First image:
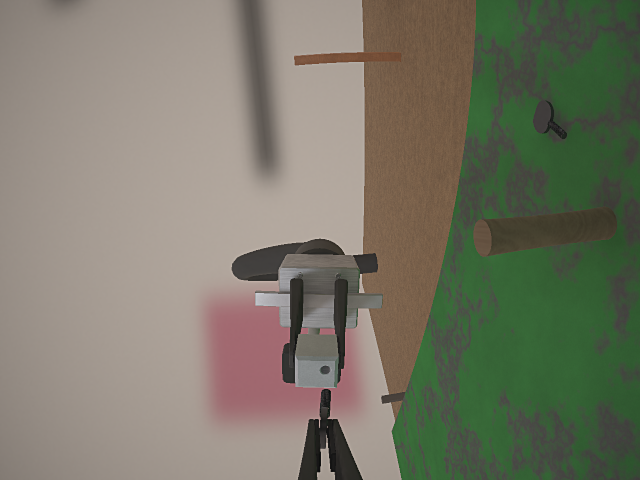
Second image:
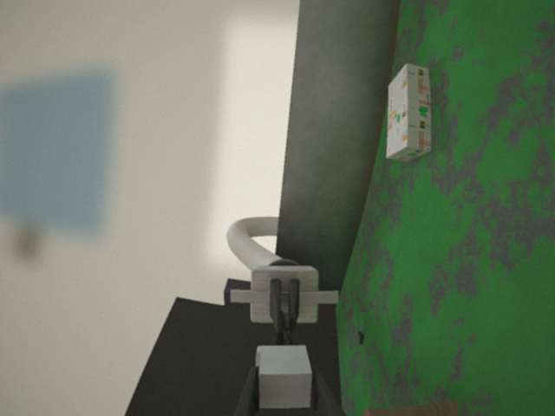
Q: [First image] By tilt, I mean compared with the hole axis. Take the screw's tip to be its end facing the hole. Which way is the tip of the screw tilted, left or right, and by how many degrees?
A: Right, 3 degrees
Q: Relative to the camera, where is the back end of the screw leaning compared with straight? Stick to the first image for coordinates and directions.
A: Away from the camera
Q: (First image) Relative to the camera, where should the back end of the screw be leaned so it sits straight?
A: Toward the camera
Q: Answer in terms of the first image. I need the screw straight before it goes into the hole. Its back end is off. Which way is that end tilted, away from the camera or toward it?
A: Away from the camera.
